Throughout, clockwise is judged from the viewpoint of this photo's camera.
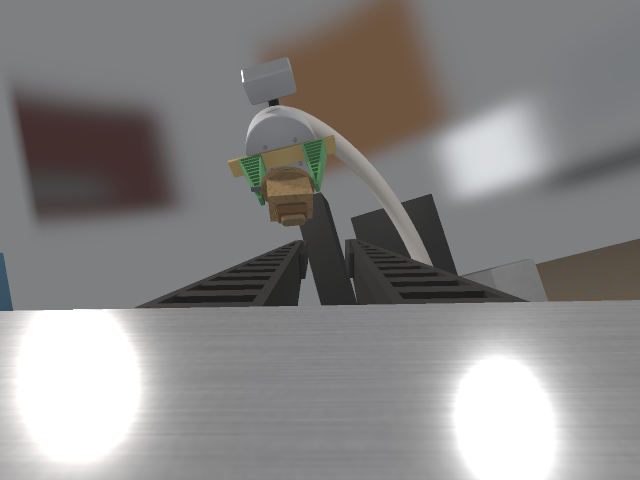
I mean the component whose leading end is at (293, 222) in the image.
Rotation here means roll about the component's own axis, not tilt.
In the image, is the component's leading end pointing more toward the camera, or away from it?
toward

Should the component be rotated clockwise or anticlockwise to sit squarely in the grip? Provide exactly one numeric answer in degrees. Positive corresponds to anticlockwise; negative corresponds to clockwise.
11.6
